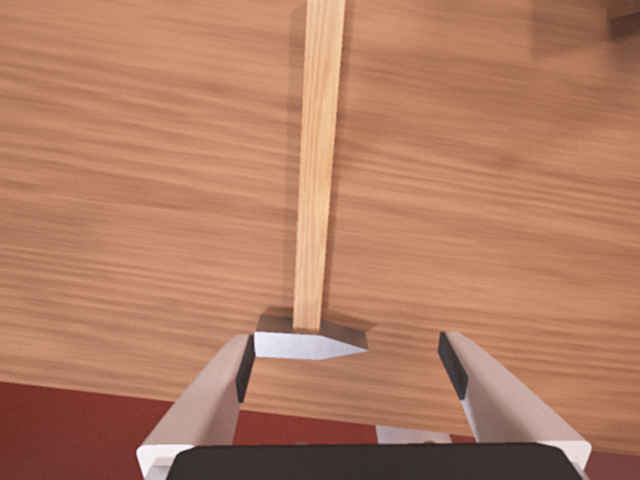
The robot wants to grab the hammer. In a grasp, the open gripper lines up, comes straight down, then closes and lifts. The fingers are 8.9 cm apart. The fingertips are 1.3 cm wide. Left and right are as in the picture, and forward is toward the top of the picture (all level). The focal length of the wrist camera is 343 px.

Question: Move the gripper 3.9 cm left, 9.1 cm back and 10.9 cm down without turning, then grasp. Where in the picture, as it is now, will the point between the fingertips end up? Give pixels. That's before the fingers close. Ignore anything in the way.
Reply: (290, 348)

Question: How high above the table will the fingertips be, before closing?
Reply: 1.1 cm

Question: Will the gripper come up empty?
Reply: Yes.
